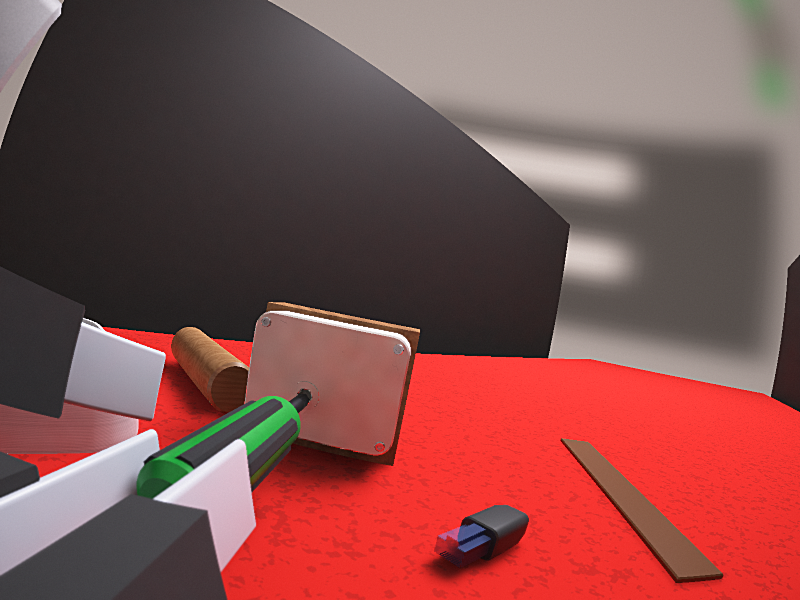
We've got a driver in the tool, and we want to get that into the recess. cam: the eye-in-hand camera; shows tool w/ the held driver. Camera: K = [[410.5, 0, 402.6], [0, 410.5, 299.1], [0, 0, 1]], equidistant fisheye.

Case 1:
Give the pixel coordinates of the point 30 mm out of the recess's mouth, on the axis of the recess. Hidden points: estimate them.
(283, 412)

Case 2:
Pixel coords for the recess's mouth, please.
(304, 396)

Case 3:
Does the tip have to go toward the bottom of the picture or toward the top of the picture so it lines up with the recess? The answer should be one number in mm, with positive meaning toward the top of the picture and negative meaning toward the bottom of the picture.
1.3

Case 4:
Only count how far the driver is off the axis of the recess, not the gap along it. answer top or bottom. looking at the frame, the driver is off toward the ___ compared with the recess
bottom

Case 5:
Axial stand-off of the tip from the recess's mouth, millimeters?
1.6 mm

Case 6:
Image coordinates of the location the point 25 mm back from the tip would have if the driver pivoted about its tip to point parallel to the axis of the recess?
(286, 413)

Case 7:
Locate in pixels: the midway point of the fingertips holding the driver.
(200, 478)

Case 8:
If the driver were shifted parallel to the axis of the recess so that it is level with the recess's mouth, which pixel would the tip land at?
(304, 398)

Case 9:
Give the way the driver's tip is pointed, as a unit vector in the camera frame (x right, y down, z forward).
[0.04, 0.02, 1.00]

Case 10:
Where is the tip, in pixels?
(303, 399)

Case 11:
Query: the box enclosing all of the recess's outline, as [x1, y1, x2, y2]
[297, 389, 311, 402]

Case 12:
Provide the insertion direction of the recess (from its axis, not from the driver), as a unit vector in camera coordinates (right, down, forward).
[0.04, 0.02, 1.00]
